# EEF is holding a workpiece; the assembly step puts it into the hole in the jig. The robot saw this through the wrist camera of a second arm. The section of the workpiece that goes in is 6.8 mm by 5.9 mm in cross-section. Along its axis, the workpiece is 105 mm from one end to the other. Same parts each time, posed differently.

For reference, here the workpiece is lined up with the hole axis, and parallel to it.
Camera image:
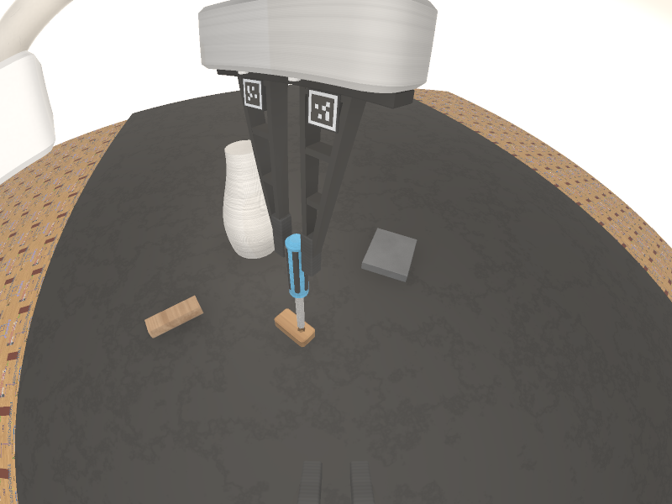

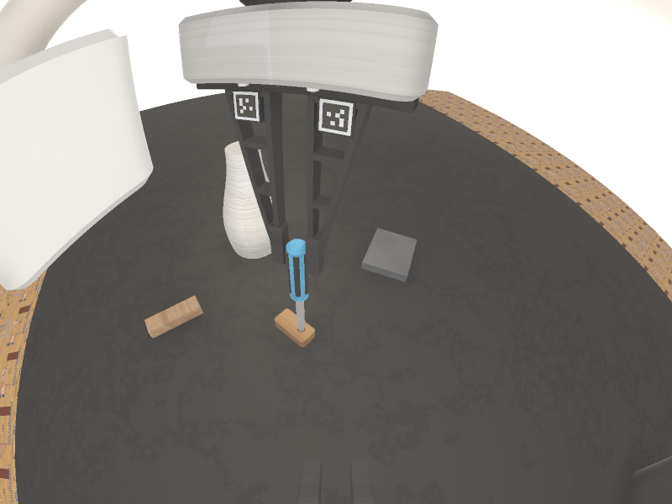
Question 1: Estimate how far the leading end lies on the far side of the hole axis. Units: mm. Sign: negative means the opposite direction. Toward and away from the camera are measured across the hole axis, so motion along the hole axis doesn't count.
0.0
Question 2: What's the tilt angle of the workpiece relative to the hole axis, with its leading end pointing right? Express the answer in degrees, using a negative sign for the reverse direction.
0
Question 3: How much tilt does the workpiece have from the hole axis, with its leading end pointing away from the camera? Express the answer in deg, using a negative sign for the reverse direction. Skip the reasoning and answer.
0
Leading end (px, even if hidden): [301, 328]
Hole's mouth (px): [301, 329]

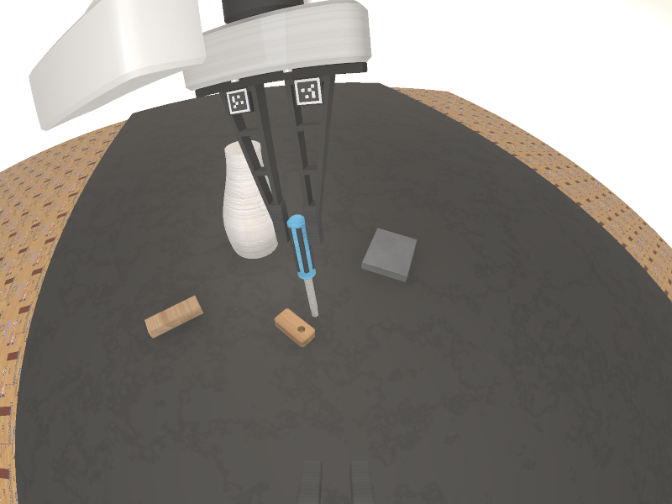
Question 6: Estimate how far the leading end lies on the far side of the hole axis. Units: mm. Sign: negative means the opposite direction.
14.8
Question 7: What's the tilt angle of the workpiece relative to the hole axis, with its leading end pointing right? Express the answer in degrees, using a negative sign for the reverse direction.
8
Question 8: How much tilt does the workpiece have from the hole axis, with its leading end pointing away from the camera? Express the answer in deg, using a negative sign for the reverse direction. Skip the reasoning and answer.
-9
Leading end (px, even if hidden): [315, 314]
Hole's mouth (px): [301, 329]

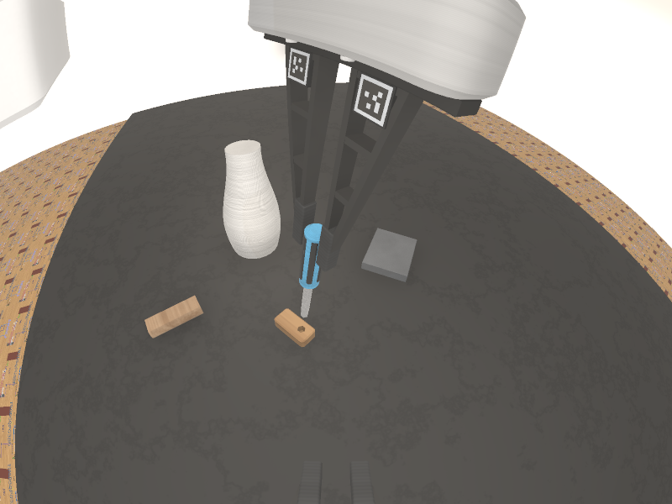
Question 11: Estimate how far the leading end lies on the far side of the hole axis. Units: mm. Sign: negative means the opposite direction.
2.8
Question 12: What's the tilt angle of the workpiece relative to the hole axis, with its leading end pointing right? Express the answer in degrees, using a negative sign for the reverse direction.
-5
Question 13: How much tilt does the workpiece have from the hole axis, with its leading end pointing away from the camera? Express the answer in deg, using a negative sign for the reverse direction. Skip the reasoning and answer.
5
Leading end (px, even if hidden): [304, 314]
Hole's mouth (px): [301, 329]

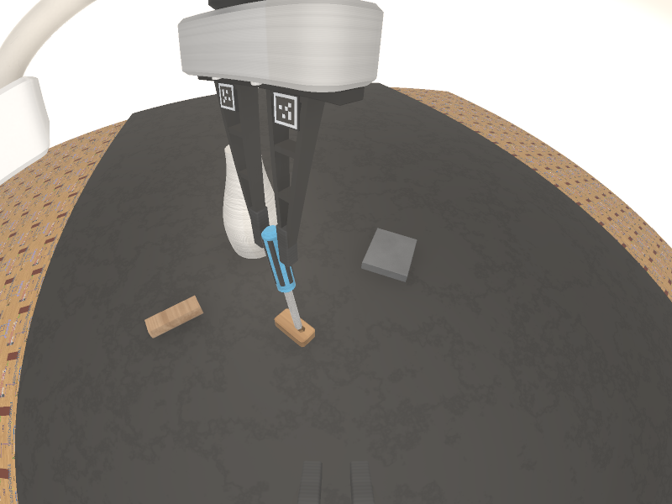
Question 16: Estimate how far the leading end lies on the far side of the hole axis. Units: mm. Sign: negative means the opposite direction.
-0.1
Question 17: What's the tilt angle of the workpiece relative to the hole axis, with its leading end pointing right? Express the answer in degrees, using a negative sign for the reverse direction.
8
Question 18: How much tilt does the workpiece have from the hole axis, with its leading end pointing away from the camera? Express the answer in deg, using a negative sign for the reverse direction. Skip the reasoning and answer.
-9
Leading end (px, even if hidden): [298, 327]
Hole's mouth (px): [301, 329]

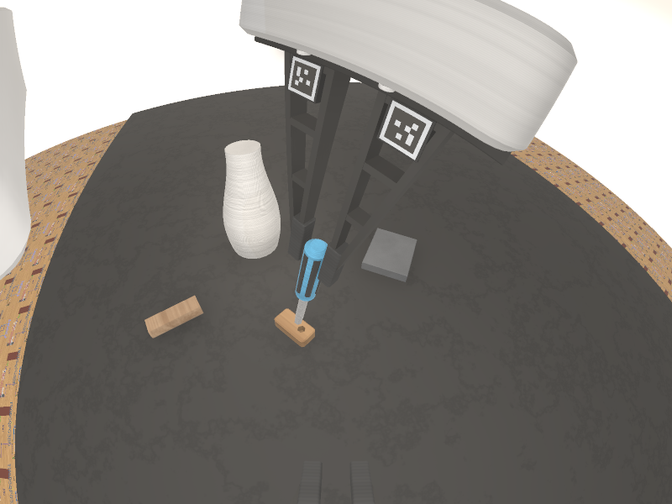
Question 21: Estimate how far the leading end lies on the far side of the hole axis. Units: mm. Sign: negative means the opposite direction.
-2.9
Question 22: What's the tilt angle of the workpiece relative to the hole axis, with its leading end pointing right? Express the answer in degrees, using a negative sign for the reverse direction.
-8
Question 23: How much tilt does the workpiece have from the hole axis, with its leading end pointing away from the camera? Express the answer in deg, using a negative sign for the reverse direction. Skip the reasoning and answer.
9
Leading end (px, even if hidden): [298, 321]
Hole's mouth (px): [301, 329]

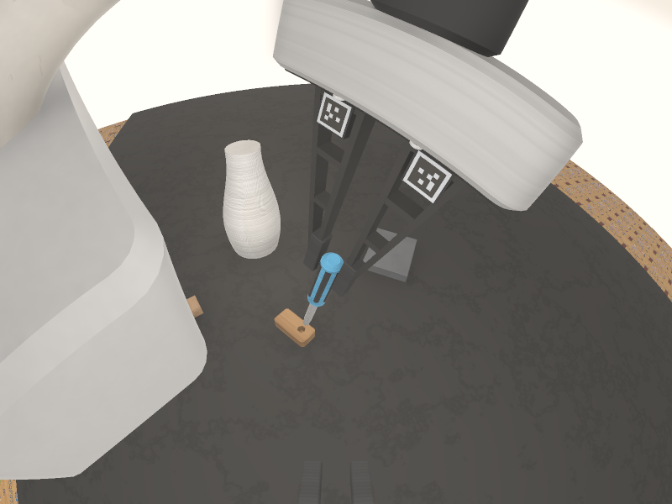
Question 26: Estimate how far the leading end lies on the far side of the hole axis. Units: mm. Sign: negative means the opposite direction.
5.0
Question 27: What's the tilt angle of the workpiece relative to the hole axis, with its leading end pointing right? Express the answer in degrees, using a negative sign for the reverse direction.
-10
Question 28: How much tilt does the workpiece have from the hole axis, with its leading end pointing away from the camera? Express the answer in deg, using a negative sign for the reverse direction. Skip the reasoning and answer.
11
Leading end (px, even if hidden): [306, 322]
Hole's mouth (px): [301, 329]

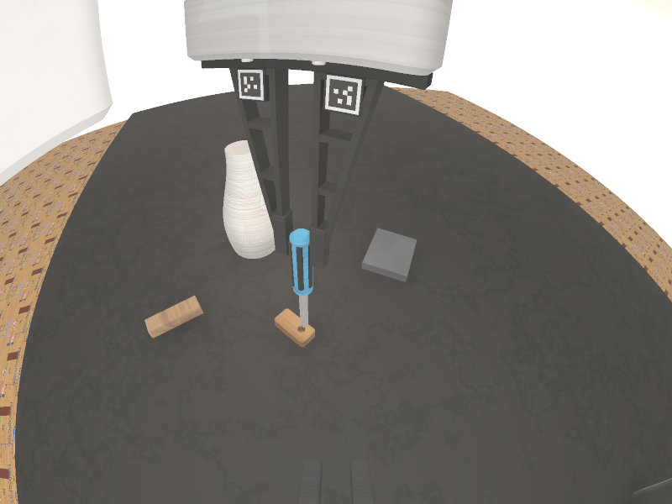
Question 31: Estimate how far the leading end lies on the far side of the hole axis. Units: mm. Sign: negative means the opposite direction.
-3.0
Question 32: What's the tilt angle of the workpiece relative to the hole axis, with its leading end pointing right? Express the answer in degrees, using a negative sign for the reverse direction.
0
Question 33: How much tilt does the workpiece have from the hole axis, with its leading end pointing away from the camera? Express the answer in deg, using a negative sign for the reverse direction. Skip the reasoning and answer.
0
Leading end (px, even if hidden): [304, 324]
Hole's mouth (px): [301, 329]
